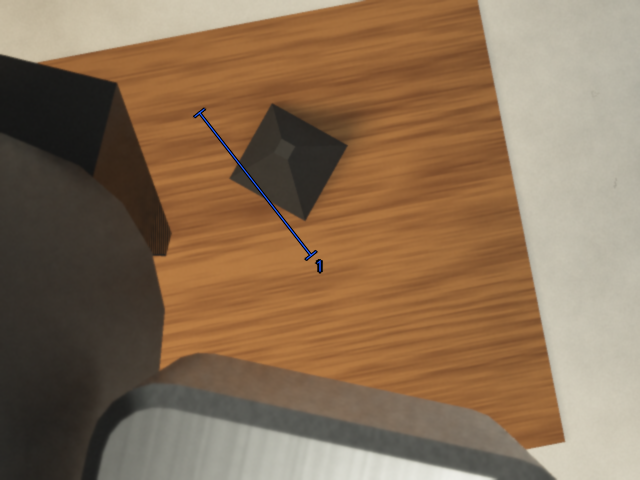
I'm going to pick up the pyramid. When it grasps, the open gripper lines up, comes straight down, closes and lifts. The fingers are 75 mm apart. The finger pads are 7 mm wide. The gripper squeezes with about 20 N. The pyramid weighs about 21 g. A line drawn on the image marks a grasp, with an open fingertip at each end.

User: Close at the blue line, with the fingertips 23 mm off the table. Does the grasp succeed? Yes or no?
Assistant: No
